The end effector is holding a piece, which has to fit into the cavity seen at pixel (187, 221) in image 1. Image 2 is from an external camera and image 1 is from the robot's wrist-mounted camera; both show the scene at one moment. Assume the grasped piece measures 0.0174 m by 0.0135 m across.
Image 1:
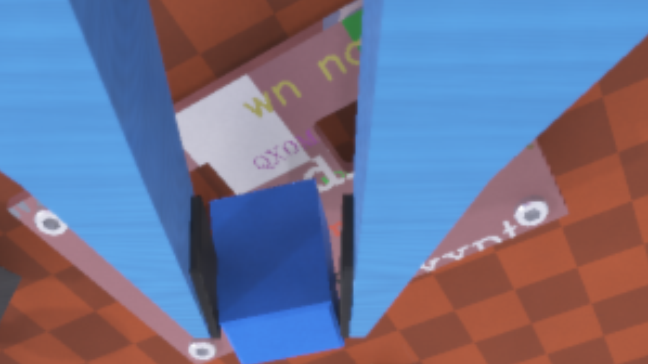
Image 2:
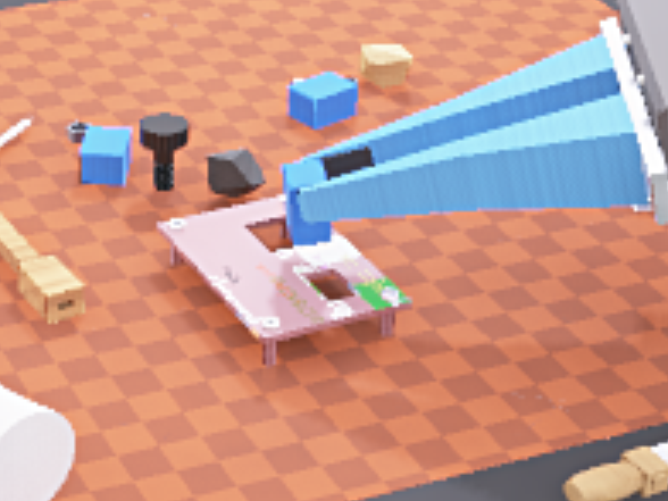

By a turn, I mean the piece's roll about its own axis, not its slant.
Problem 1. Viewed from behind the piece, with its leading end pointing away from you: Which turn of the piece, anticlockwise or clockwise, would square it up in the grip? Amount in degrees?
10° clockwise

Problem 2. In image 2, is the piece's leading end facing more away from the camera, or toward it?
away

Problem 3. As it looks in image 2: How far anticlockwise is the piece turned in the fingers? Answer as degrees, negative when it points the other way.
10
